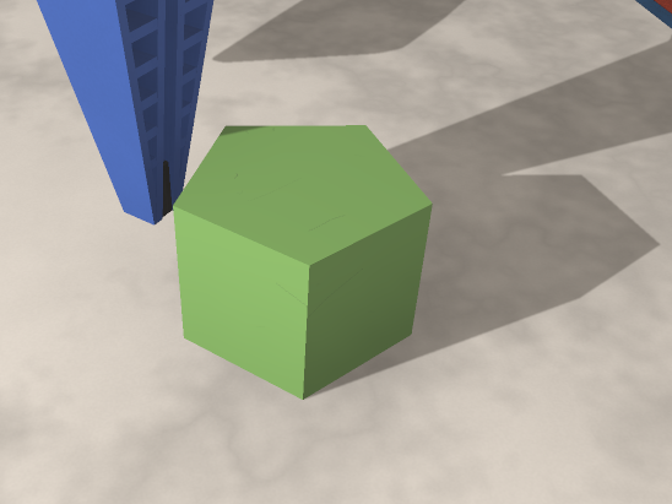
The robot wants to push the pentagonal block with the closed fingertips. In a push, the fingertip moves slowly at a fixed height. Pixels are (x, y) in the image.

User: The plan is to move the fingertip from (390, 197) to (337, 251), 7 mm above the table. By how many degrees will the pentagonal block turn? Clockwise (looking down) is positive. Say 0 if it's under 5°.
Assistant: 0
